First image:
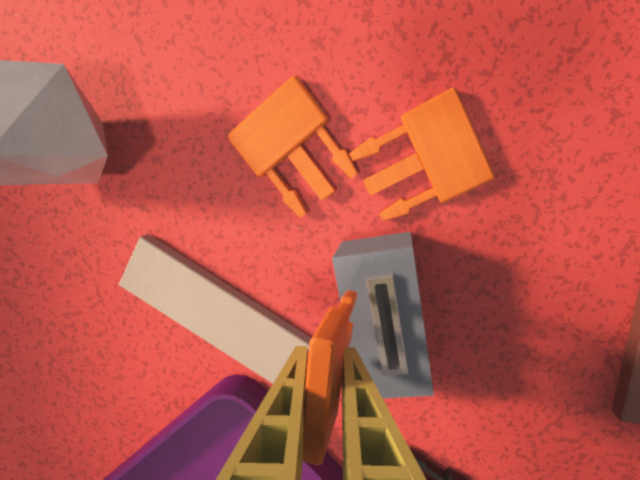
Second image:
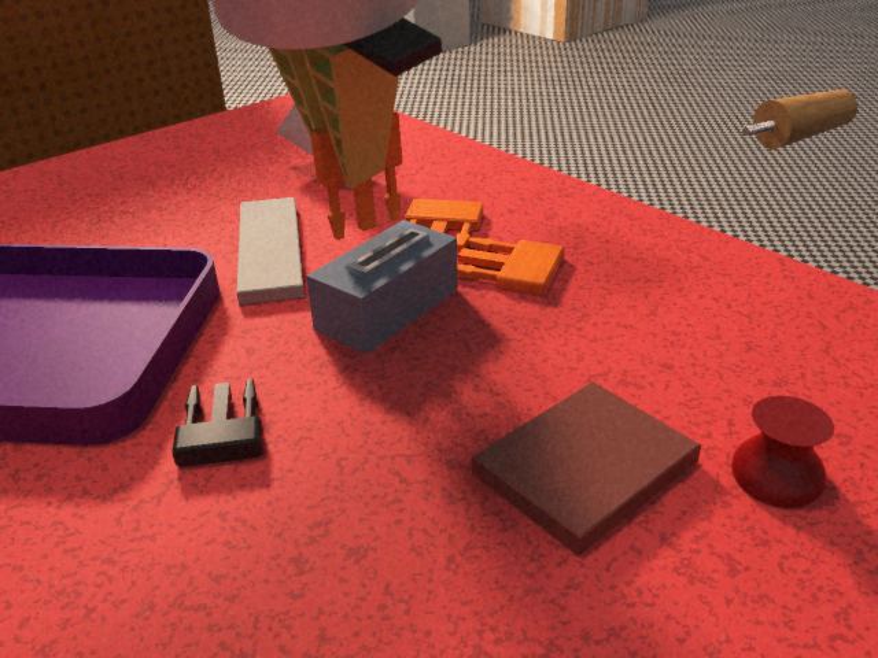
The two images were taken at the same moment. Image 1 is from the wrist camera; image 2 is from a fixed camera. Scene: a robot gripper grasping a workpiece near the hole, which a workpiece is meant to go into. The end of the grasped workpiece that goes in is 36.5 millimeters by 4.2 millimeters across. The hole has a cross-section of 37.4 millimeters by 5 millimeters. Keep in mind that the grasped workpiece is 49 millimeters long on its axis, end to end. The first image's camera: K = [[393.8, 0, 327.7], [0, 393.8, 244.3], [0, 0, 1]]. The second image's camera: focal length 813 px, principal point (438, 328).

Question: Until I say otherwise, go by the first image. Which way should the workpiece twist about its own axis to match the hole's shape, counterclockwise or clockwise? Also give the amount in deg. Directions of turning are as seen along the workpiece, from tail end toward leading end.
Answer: 16° counterclockwise

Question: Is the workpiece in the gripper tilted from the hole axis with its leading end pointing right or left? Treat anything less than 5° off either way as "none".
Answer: none

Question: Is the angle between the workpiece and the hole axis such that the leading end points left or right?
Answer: right

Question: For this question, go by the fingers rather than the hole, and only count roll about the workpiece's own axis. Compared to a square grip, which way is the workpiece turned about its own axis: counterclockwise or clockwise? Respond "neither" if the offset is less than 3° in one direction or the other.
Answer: clockwise
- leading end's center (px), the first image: (347, 329)
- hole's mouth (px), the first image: (387, 327)
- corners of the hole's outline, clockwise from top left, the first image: (373, 284), (386, 282), (400, 369), (388, 370)
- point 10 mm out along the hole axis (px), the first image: (386, 339)
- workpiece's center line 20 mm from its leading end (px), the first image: (337, 354)
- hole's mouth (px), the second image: (389, 248)
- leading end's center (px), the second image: (367, 228)
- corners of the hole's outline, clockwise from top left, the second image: (356, 263), (412, 231), (420, 233), (365, 267)
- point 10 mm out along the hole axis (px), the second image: (388, 228)
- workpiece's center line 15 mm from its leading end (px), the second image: (363, 196)
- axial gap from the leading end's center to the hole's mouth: 4.3 mm
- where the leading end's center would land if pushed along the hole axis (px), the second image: (368, 236)
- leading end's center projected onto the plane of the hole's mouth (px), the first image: (348, 324)
